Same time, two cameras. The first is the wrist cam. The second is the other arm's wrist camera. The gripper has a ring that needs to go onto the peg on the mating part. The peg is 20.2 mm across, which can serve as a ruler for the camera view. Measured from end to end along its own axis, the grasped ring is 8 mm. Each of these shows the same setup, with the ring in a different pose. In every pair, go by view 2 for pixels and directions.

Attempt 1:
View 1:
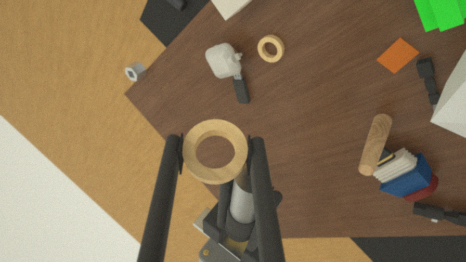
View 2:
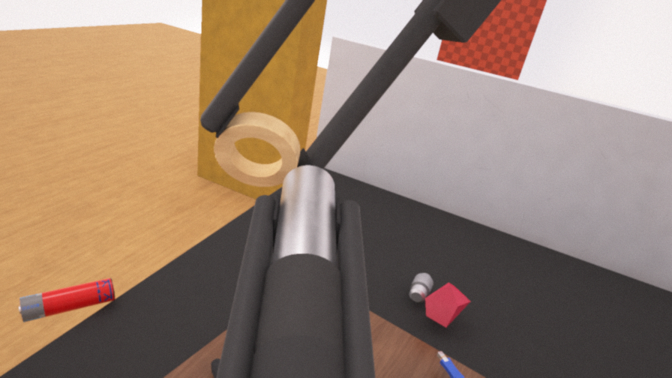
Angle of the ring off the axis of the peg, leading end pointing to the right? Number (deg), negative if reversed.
-4

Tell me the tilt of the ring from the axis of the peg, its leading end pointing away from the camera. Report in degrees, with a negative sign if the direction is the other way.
11

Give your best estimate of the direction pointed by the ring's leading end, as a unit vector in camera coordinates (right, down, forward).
[-0.09, 0.72, -0.69]

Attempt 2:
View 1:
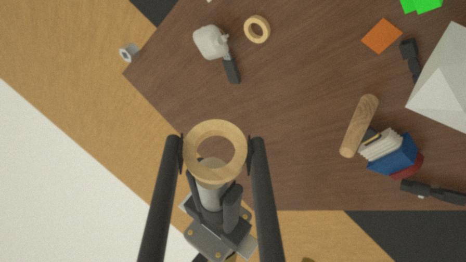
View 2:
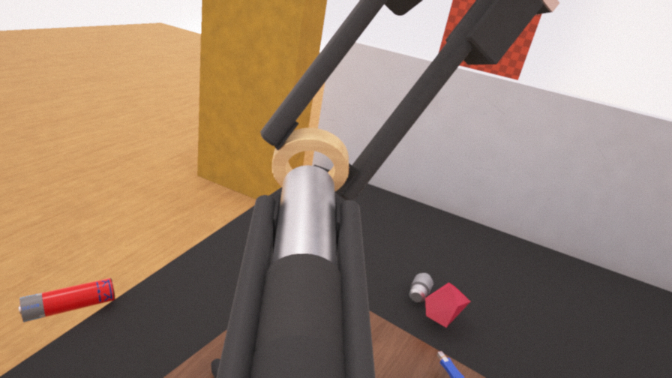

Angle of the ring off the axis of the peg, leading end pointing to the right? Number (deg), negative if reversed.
-1

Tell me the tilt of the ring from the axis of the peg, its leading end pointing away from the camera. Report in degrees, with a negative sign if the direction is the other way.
6

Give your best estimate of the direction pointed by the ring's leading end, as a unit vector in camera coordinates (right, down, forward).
[-0.02, 0.67, -0.74]

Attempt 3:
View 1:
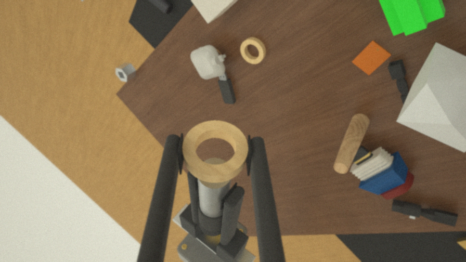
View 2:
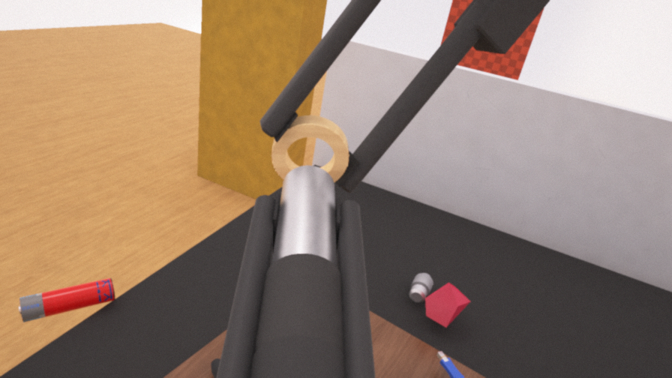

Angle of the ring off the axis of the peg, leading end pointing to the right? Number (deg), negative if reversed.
0

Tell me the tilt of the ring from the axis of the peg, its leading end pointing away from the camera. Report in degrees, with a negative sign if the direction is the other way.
0

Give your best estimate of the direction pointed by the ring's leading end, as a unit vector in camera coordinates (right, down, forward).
[0.02, 0.59, -0.81]

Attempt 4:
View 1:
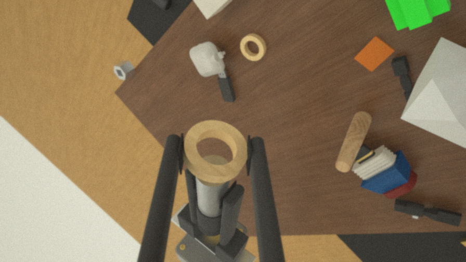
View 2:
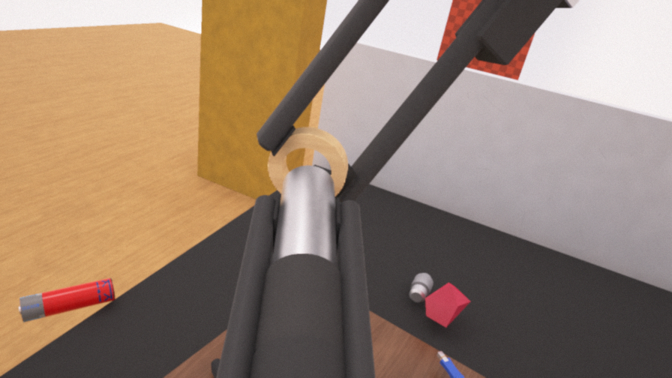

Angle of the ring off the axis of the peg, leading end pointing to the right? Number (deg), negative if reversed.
-9

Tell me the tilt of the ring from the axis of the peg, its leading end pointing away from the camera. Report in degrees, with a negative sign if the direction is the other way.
-6

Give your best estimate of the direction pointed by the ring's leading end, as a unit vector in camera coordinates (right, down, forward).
[-0.13, 0.48, -0.87]

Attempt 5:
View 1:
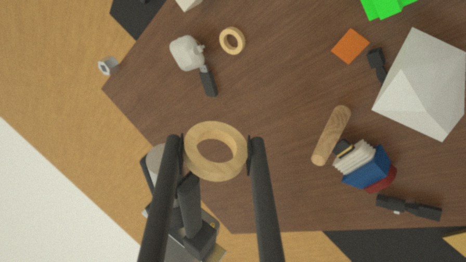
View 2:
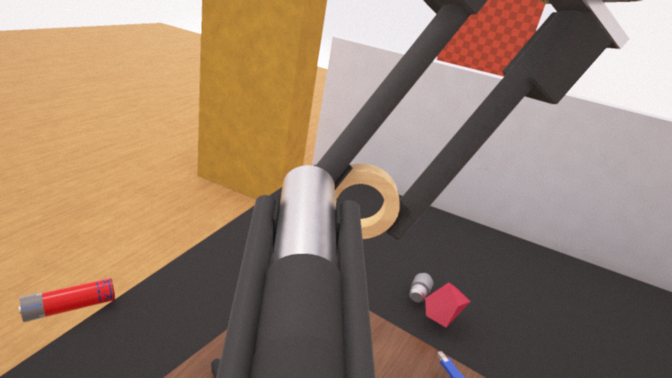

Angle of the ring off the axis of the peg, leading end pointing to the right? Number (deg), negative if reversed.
-4

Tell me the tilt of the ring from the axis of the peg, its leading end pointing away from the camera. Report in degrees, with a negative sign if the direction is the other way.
-11

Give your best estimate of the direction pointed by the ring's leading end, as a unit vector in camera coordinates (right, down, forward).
[-0.06, 0.42, -0.90]
